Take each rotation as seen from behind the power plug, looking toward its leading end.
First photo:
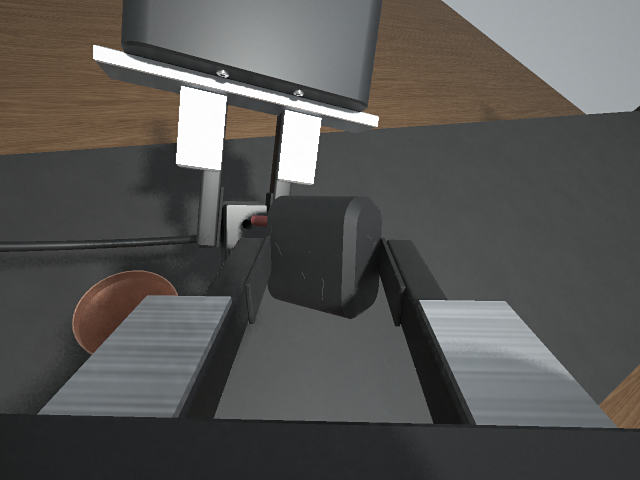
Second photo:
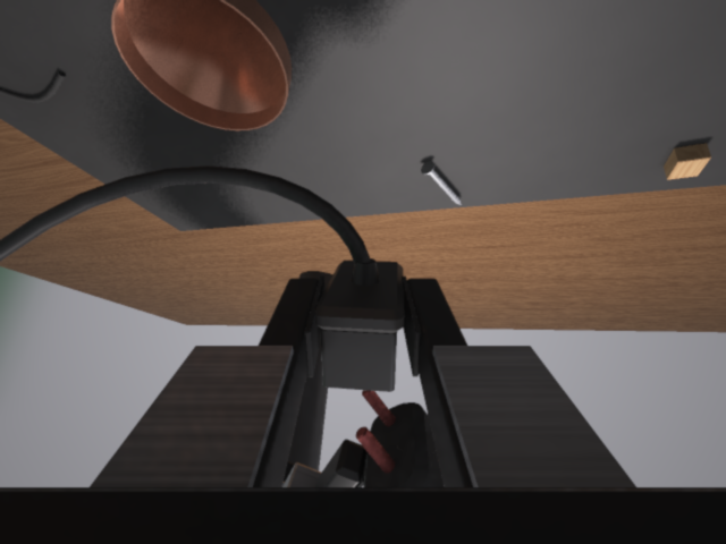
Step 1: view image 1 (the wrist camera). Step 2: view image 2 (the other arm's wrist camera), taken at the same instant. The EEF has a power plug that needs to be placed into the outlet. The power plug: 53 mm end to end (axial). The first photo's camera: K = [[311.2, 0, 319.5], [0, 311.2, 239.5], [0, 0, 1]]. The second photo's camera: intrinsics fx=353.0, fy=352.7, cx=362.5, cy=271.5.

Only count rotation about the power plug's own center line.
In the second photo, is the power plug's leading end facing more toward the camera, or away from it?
Toward
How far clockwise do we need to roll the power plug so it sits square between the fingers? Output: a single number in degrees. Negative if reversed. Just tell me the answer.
-1
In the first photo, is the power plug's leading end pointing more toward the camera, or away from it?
Away
